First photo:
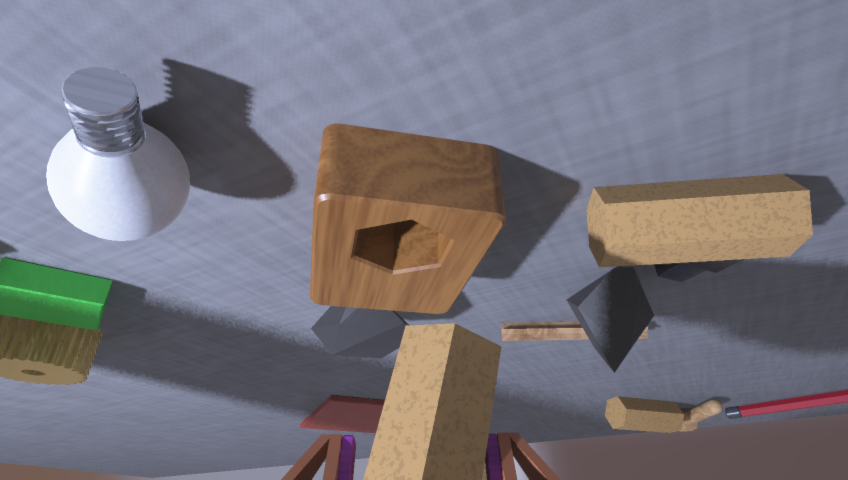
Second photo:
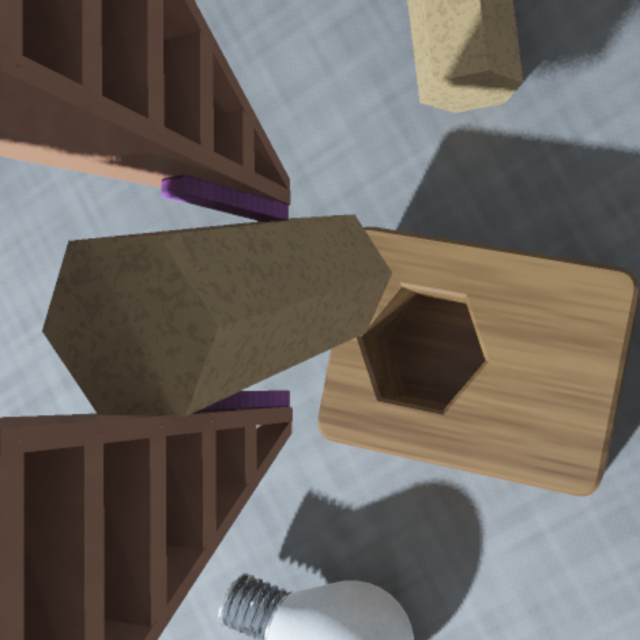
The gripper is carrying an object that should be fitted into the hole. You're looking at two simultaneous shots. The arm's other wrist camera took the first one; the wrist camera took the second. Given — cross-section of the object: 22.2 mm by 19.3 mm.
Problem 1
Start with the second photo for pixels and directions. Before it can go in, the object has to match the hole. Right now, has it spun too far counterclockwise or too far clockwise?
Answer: counterclockwise
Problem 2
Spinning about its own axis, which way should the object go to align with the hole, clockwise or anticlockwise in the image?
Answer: It should go clockwise.
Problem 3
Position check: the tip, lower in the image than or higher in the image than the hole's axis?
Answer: higher
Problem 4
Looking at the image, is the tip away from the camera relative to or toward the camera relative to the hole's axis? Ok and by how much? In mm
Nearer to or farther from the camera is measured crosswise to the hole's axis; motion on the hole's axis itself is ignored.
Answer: away, 10.4 mm
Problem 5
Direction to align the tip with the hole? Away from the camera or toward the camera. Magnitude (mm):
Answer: toward, 10.4 mm
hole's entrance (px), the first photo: (401, 249)
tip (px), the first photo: (451, 347)
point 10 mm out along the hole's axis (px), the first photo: (400, 285)
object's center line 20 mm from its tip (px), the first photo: (430, 447)
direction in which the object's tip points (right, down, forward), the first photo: [0.22, -0.79, 0.57]
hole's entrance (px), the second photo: (421, 348)
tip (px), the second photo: (329, 275)
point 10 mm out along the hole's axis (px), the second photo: (407, 346)
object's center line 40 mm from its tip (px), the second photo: (182, 314)
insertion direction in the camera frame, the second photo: [0.20, 0.01, 0.98]
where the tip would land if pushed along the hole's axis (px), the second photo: (382, 293)
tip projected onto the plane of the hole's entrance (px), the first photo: (446, 232)
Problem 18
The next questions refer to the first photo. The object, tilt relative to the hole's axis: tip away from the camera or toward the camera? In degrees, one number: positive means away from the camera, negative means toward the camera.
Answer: 4.5
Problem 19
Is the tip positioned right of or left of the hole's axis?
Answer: right
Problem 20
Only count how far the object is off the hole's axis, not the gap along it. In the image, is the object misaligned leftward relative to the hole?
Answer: No
